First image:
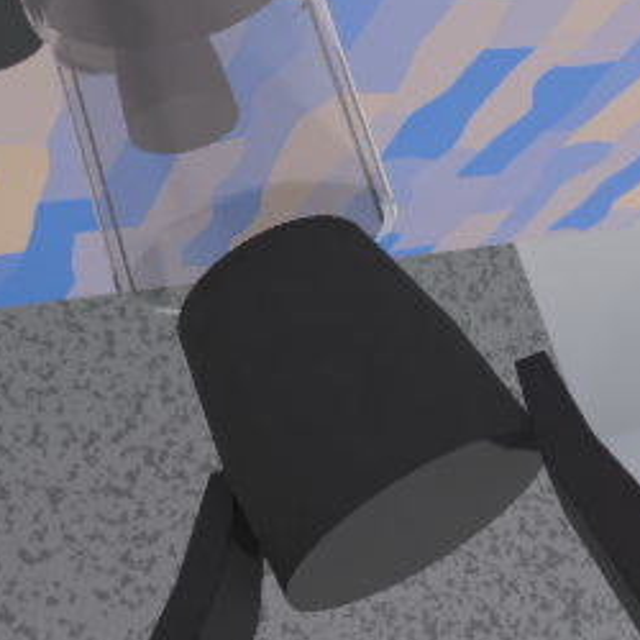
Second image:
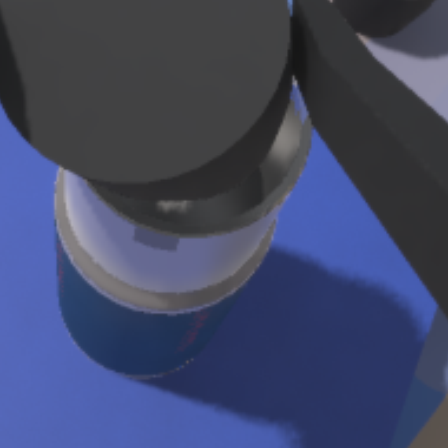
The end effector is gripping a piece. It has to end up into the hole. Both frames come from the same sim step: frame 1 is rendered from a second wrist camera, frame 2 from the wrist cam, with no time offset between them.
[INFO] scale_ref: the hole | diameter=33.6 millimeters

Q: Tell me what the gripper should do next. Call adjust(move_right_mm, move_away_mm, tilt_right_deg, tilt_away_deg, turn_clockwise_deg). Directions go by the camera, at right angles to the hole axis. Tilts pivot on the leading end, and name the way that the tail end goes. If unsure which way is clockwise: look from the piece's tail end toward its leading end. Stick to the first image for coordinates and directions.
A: adjust(-0.5, 1.5, -13, 10, 0)
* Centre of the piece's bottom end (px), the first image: [275, 290]
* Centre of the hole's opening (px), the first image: [259, 253]
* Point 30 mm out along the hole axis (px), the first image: [327, 472]
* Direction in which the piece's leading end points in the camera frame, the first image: [-0.51, -0.76, 0.39]
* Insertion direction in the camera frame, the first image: [-0.31, -0.92, 0.26]
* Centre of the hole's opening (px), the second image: [189, 113]
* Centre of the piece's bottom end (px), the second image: [187, 107]
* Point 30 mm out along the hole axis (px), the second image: [213, 27]
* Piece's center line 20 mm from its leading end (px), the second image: [162, 68]
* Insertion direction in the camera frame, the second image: [-0.08, 0.45, 0.89]
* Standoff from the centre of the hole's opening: 0.006 m
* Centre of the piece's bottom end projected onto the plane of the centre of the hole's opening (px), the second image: [184, 122]
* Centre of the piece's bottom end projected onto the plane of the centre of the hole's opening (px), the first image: [262, 248]
